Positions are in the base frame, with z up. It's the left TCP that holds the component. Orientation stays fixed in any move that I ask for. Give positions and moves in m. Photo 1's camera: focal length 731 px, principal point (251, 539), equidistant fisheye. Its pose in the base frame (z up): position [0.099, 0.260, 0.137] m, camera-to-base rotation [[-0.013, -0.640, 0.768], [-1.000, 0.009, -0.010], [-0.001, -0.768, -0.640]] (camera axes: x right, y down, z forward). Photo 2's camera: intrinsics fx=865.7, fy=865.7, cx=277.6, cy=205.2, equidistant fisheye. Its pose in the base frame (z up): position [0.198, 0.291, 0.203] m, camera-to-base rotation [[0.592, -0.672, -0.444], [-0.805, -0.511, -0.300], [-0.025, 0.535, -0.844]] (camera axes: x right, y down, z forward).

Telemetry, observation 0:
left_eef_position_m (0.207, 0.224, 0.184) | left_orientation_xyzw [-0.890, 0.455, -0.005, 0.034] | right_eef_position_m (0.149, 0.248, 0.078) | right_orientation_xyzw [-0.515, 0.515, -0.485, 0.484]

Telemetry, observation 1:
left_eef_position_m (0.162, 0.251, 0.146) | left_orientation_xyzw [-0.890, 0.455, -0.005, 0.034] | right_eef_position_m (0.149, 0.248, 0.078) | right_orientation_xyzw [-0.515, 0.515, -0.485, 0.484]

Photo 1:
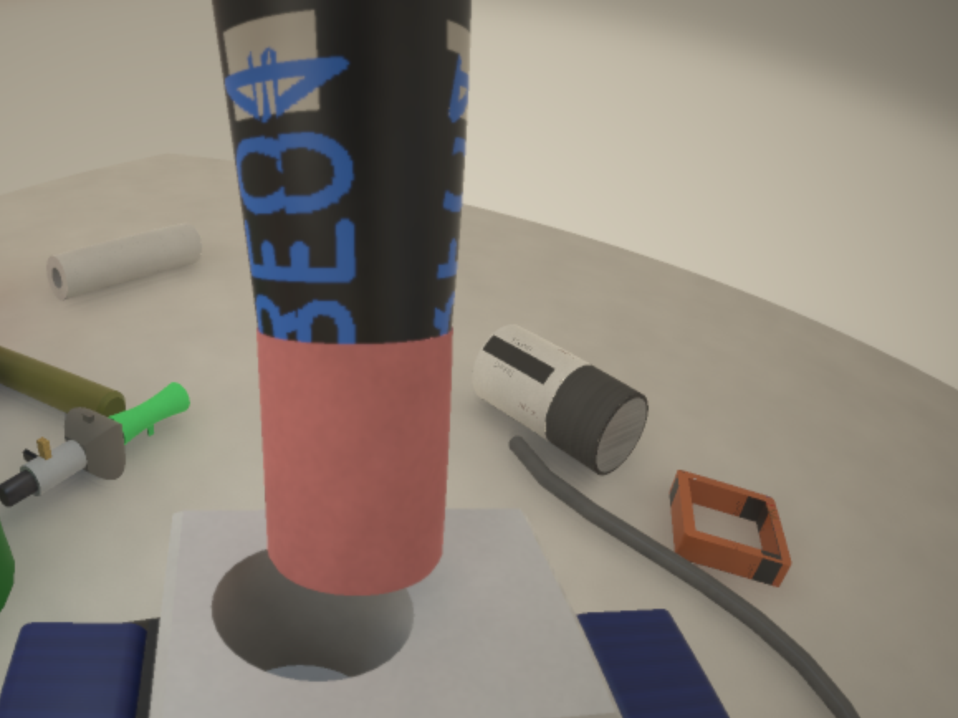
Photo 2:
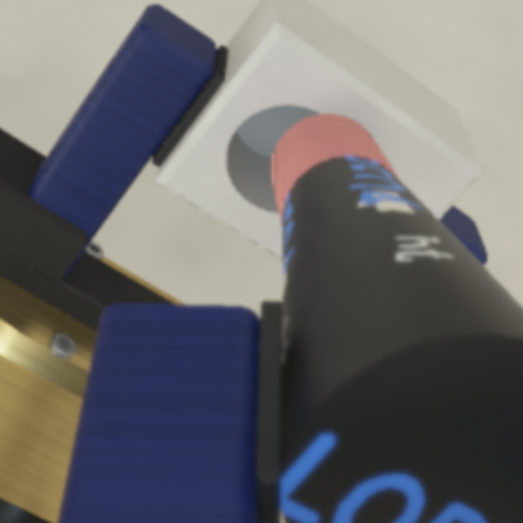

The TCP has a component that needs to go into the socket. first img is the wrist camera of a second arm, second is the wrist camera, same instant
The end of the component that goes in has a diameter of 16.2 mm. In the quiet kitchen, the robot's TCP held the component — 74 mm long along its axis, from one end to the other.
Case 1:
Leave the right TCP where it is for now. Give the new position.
(0.149, 0.248, 0.078)
